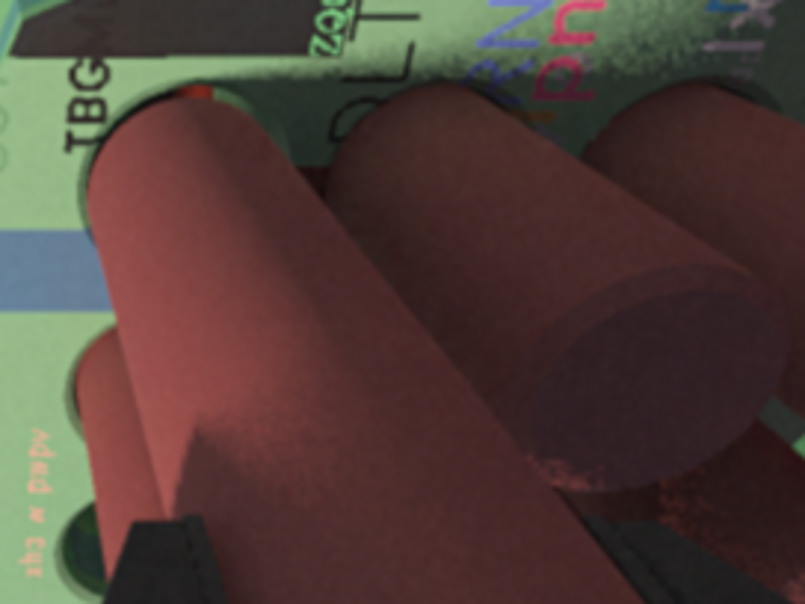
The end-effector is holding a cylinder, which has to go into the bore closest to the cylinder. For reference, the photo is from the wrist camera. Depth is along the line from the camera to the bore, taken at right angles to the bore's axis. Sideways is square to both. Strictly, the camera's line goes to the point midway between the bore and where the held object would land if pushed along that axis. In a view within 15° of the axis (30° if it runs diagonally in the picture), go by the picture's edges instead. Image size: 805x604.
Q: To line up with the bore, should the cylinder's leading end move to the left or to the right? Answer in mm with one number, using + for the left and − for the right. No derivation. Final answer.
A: -0.6
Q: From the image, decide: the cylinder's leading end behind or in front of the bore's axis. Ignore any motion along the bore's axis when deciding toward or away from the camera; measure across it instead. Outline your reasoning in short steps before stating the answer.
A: Tip at (180, 189), bore at (183, 186)
Gap along the axis ≈ 7.6 mm
Pushed straight in, it lands at (172, 172)
Its miss has a component of 17.2 px toward the viewer
Scale that way ≈ 5.68 px/mm
Offset = 17.2 / 5.68 = 3.0 mm
So: in front
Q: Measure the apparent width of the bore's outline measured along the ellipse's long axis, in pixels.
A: 201 px
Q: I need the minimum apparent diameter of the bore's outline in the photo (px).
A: 176 px
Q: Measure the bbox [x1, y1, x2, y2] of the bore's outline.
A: [87, 89, 280, 273]
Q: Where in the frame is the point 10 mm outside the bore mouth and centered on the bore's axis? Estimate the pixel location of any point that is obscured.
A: (194, 209)
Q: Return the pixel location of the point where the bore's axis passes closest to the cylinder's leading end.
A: (191, 203)
